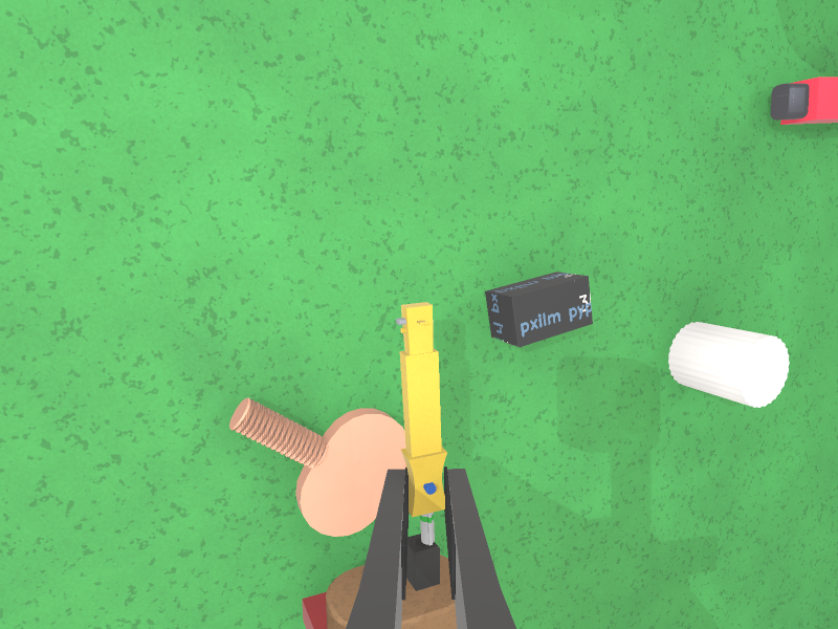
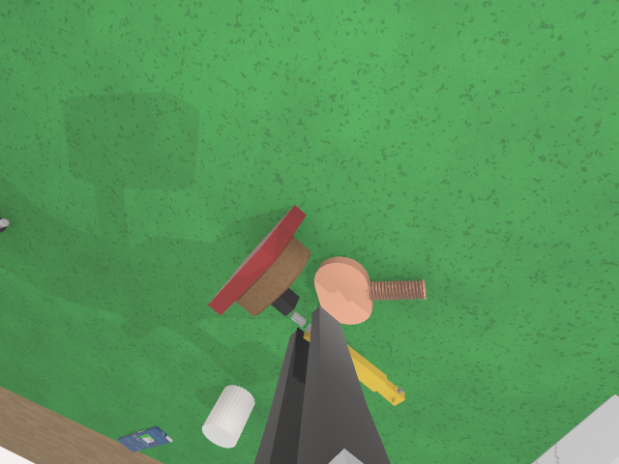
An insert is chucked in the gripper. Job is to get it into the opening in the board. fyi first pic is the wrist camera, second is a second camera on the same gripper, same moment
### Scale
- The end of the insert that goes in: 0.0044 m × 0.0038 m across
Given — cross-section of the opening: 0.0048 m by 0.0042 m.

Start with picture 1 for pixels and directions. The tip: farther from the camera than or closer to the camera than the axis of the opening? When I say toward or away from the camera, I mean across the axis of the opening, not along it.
closer
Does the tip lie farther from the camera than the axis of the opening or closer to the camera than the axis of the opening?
closer
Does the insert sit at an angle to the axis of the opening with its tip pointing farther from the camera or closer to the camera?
farther
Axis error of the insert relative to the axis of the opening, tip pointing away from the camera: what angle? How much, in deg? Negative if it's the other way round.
2.4
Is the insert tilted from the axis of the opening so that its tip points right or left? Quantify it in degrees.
right, 2.1°
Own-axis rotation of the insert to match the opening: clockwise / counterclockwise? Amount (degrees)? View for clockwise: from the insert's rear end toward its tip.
Unclear from this view: somewhere between 2.0° clockwise and 27.0° counterclockwise. I'd look again from closer, or from another side.
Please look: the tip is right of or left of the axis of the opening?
right
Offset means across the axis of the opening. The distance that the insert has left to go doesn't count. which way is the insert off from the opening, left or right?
right
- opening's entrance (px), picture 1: x=421, y=541
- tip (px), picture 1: x=428, y=540
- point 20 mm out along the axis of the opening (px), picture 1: x=420, y=477
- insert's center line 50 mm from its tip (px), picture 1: x=420, y=374
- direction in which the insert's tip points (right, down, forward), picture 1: [0.05, 0.97, 0.22]
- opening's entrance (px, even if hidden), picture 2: x=292, y=306
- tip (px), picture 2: x=292, y=314
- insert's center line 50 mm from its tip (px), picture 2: x=370, y=376
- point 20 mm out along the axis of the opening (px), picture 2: x=323, y=332
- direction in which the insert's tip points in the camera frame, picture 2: [-0.77, -0.63, -0.07]
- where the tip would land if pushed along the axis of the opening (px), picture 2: x=289, y=311
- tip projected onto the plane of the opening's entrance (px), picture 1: x=428, y=546
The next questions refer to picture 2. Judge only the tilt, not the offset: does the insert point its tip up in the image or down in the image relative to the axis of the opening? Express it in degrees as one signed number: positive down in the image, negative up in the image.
1.2
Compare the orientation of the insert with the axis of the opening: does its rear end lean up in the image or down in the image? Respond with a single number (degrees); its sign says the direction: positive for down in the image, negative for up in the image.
-1.2
